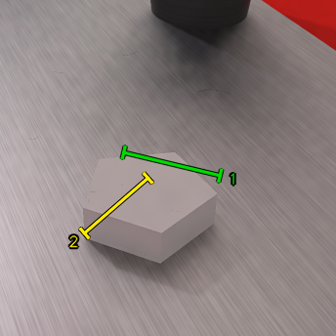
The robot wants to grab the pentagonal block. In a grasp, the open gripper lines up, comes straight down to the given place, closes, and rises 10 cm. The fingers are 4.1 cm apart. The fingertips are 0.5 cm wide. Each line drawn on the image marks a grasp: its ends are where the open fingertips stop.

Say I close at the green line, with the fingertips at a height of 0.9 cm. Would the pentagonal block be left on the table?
Yes
